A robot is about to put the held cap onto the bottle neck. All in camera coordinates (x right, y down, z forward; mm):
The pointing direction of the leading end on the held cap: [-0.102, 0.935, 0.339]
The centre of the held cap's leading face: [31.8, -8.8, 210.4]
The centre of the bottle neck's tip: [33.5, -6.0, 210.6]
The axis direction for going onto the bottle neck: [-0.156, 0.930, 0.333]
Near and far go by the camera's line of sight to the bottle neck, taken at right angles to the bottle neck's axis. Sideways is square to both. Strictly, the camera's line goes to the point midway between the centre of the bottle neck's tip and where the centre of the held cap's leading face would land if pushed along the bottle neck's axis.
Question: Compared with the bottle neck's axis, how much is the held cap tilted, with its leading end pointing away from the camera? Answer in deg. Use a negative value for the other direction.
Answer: 1

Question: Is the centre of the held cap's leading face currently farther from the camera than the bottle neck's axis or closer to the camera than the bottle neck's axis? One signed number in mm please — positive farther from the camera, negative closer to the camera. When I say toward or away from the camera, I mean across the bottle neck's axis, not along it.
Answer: 0.4

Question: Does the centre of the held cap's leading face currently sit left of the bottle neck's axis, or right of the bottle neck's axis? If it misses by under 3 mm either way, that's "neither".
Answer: neither

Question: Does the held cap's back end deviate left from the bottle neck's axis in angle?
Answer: Yes
